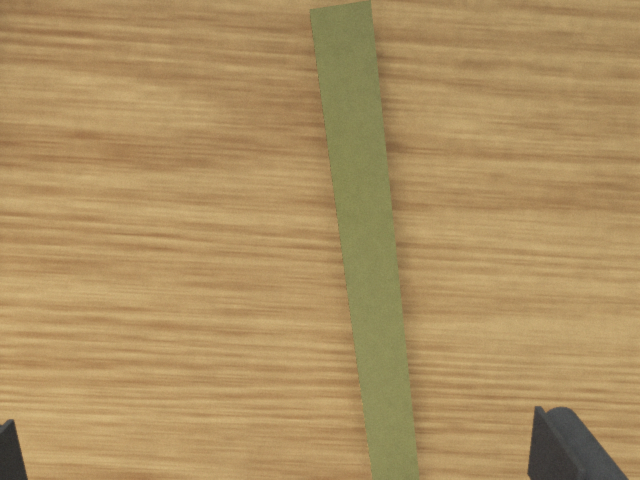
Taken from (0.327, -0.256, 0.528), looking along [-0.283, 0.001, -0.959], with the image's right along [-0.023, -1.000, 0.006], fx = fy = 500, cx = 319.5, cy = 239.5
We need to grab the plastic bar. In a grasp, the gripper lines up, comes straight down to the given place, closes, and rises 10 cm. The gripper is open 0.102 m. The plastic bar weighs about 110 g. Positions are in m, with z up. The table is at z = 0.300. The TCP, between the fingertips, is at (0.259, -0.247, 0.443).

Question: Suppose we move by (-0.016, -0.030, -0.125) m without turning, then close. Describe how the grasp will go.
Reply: It's held firmly, and lifts cleanly.

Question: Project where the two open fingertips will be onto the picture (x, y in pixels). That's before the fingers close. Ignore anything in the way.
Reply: (253, 288) and (480, 282)

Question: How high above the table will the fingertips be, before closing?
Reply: 0.018 m

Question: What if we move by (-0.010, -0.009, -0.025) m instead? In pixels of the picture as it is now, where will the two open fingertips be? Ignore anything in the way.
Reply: (122, 418) and (523, 408)

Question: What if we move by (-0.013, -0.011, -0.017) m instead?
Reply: (120, 449) and (543, 439)

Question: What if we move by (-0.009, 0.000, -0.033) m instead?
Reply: (97, 393) and (474, 383)

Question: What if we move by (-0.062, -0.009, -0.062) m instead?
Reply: (179, 477) and (467, 470)

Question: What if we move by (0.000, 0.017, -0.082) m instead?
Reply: (104, 295) and (389, 288)
